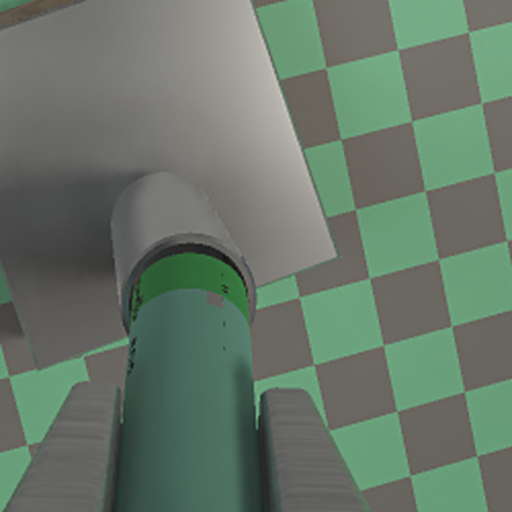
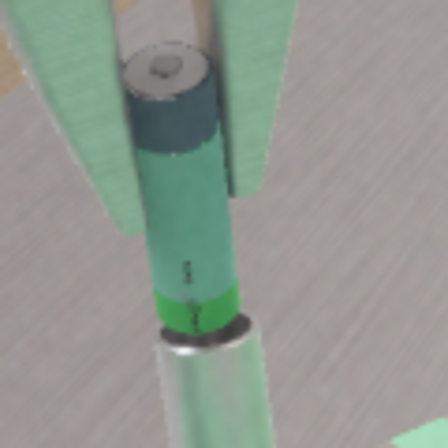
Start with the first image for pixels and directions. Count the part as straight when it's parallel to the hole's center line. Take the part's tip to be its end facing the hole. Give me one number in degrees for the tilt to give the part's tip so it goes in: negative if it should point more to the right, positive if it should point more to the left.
+12°
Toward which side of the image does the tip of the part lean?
Right
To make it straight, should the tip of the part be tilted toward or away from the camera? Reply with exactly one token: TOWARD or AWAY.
AWAY
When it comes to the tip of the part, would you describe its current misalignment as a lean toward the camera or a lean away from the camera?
Toward
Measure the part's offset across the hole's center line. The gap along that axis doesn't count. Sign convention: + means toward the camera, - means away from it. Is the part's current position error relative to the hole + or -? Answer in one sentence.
The error is +.
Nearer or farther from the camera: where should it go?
farther
